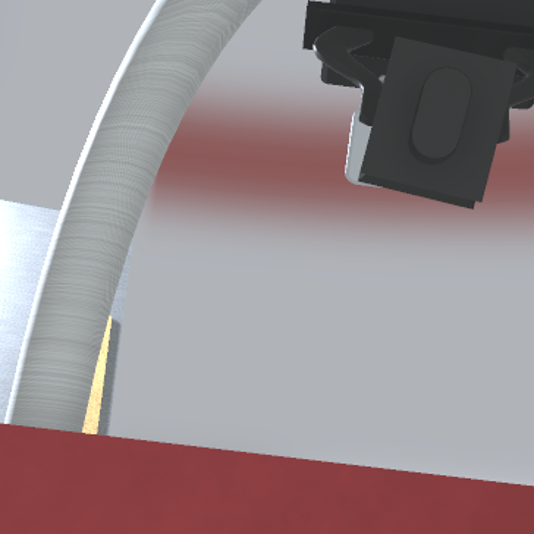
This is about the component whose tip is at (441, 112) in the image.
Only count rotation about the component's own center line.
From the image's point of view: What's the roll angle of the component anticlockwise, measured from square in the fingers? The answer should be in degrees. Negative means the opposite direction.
-5.8
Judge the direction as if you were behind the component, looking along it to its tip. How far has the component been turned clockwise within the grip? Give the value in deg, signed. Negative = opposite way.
-5.8
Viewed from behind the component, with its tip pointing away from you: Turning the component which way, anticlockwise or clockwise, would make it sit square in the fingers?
Clockwise
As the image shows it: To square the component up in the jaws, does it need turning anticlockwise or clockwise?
Anticlockwise
